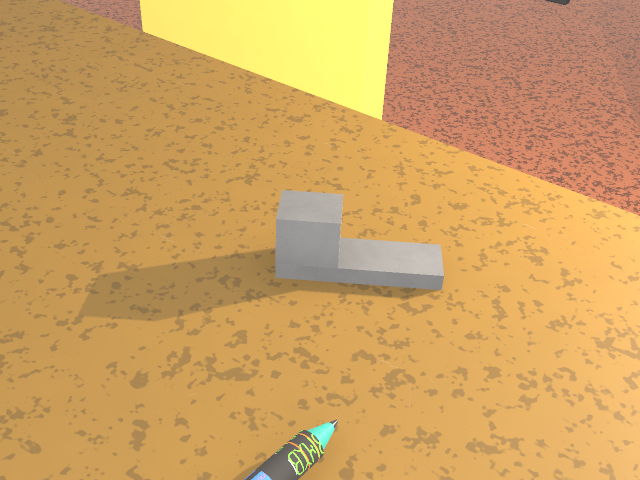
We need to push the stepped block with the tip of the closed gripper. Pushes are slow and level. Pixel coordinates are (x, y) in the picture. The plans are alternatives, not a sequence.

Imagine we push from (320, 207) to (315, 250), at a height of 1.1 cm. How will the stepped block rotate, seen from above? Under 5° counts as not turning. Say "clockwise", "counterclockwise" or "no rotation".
counterclockwise

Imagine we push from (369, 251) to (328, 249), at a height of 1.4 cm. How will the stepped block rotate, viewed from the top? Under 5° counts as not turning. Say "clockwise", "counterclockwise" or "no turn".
no turn

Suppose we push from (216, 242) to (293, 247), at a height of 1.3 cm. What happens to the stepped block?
It slides along with almost no turn.

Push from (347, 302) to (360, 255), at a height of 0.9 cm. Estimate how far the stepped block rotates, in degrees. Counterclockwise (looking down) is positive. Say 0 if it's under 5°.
30

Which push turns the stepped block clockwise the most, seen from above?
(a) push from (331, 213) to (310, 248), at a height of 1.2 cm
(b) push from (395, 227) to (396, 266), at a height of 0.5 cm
(b)

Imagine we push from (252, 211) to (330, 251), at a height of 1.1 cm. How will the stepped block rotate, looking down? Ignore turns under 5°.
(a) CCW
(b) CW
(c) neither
a

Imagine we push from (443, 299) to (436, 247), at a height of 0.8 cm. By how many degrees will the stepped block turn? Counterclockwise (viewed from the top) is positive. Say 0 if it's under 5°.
25

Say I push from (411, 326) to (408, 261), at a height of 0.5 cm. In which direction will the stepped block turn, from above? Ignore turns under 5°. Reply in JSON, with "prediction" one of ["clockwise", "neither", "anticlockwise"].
{"prediction": "anticlockwise"}
